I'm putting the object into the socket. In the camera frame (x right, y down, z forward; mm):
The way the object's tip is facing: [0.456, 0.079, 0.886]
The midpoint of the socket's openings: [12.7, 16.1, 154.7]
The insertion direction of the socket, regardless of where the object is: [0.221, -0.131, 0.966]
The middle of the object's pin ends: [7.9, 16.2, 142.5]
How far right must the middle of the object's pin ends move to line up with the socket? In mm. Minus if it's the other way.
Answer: 2.0
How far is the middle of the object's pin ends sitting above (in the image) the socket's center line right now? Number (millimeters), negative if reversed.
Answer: 1.6
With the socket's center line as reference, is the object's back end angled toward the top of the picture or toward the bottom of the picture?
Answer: up
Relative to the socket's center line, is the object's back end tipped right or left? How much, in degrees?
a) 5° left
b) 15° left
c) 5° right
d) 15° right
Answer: b
